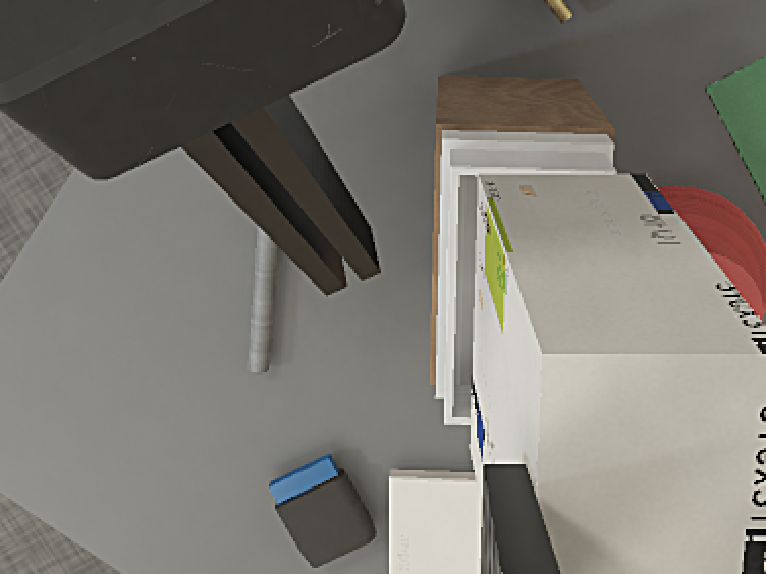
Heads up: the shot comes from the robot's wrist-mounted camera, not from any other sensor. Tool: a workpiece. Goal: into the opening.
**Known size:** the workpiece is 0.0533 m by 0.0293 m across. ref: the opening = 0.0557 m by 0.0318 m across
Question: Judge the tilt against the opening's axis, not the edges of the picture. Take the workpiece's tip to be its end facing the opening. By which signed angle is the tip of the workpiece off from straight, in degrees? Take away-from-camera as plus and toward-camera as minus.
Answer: -7°
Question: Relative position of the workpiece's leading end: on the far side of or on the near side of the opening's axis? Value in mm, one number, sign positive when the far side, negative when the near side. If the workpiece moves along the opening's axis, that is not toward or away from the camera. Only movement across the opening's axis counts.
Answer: -12.7
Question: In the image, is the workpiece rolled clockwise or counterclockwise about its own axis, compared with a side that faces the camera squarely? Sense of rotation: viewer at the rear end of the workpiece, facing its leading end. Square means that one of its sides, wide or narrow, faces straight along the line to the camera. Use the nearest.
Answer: clockwise
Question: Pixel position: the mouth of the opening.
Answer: (528, 300)
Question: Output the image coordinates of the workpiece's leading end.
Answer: (555, 315)
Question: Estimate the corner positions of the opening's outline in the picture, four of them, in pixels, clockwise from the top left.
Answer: (459, 175), (607, 179), (595, 423), (452, 417)
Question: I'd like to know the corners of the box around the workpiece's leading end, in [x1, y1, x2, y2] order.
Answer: [469, 174, 646, 448]
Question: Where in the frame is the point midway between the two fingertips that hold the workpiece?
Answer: (631, 511)
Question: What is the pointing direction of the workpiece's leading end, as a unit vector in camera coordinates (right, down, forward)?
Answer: [0.00, -0.25, 0.97]
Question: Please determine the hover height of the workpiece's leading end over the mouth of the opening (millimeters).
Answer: 49.5
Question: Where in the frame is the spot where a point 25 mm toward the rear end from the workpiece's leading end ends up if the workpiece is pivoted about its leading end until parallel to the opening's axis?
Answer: (568, 366)
